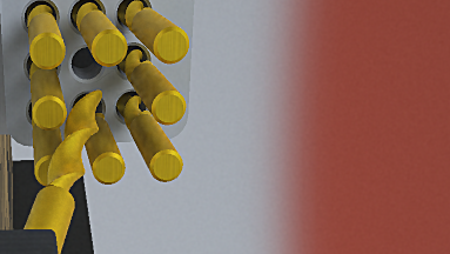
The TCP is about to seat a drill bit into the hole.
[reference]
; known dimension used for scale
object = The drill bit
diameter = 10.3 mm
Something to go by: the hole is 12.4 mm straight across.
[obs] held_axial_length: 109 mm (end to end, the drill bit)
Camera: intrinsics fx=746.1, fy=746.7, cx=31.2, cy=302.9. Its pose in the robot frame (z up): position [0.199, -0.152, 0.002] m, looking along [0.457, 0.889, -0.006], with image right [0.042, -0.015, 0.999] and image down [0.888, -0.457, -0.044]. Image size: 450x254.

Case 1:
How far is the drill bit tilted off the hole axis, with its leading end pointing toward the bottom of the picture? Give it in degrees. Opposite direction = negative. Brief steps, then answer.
Leading end at [90, 102]
50 mm back along its center line: [62, 181]
If it were straight, that would be at [107, 143]
The difference has a component of 40.6 px toward the bottom of the picture
At about 3.68 px/mm, that's 40.6 / 3.68 = 11.0 mm
Its rear end leans asin(11.0 / 50) = 13° that way, so its leading end points toward the top of the picture
So: -13
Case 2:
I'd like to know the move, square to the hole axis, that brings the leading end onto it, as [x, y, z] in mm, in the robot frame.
[-1.2, 0.0, 3.9]
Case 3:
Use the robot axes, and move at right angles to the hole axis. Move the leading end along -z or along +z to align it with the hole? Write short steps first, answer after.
Move right ≈ 3.9 mm, along [0.04, 0.00, 1.00]
Move toward the bottom of the picture ≈ -1.3 mm, along [1.00, 0.00, -0.04]
z: 3.9 × 1.0 + -1.3 × -0.04 = 4.0 mm
So: +z
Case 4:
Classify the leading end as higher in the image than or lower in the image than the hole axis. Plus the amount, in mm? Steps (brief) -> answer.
Leading end at [90, 102], hole at [87, 64]
Gap along the axis ≈ 62.6 mm
Pushed straight in, it lands at [77, 67]
Its miss has a component of 3.5 px toward the bottom of the picture
Scale that way ≈ 2.62 px/mm
Offset = 3.5 / 2.62 = 1.3 mm
So: Lower, 1.3 mm
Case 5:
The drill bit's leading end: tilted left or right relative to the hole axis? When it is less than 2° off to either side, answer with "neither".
Right
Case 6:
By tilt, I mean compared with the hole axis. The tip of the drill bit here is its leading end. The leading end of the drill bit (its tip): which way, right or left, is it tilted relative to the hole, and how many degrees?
Right, 13°
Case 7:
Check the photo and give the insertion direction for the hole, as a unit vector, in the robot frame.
[0.00, 1.00, 0.00]
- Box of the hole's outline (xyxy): [71, 47, 102, 80]
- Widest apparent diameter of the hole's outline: 33 px
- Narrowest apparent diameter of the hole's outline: 31 px
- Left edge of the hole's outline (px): [71, 64]
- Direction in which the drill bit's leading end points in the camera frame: [0.21, -0.63, 0.75]
